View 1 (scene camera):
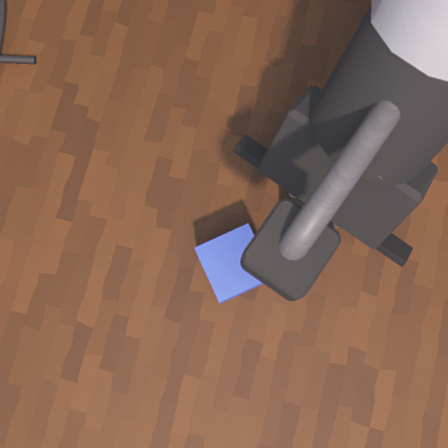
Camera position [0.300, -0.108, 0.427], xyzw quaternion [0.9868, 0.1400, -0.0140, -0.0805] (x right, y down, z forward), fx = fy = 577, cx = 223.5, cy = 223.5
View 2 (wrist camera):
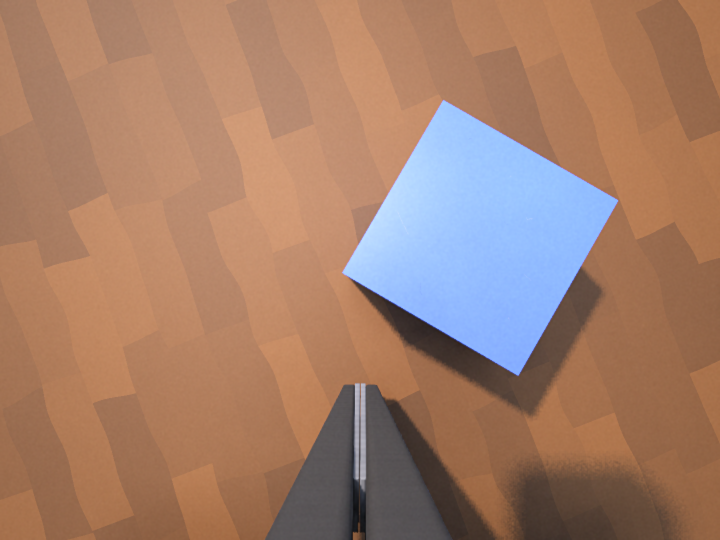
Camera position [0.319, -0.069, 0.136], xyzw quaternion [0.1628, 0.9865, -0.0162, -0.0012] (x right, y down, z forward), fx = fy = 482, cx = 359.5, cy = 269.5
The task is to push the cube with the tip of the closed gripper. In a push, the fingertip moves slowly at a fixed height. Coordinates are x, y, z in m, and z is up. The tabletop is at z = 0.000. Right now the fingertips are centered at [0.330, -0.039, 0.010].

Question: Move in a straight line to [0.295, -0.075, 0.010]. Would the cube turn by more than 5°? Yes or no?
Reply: Yes
